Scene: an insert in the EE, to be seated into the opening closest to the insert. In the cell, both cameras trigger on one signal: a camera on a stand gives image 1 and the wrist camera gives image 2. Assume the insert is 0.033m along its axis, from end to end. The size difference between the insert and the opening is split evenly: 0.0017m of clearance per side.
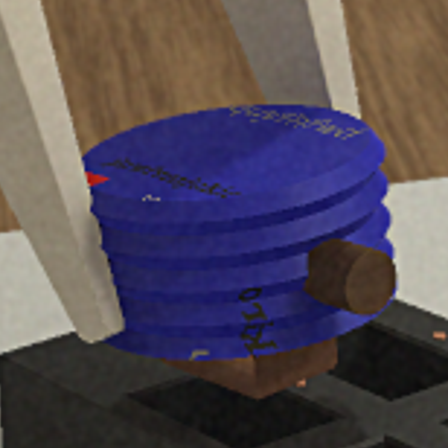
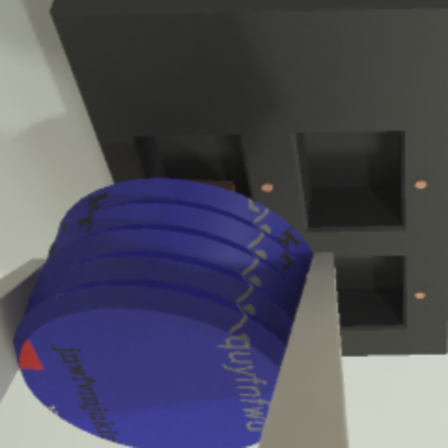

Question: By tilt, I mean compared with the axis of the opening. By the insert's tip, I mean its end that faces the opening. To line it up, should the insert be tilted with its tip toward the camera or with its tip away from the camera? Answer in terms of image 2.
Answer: Tilt it 2° with its tip toward the camera.
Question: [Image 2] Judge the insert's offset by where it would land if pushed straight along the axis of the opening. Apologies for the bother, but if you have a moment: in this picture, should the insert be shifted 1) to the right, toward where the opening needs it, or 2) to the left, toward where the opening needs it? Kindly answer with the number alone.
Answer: 2
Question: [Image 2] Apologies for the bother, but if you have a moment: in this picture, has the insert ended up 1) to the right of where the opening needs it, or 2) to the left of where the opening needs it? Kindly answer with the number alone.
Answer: 1
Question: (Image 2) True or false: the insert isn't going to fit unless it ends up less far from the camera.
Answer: True
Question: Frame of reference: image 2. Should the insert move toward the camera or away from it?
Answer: toward
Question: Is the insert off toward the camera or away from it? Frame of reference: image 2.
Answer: away
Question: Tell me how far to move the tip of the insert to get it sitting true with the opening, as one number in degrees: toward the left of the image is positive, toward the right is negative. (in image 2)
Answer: 5°
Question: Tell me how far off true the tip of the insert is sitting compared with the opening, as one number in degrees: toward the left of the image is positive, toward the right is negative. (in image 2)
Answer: -5°
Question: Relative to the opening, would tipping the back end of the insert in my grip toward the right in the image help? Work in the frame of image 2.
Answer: Yes
